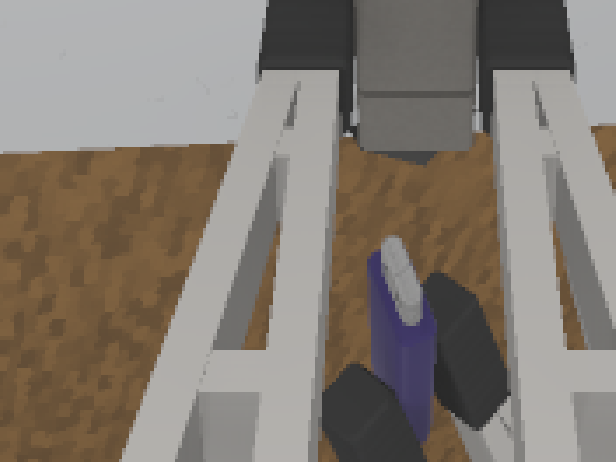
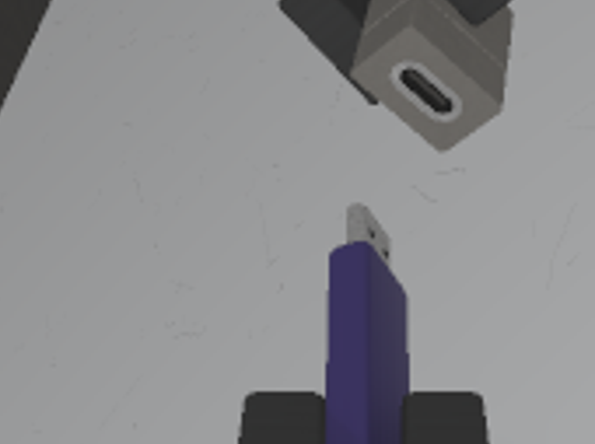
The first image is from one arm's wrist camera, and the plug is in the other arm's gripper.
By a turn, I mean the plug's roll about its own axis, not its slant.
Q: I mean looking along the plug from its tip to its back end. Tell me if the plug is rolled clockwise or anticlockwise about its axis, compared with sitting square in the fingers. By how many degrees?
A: clockwise, 25°
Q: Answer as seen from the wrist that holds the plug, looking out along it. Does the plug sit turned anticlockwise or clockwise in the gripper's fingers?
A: anticlockwise
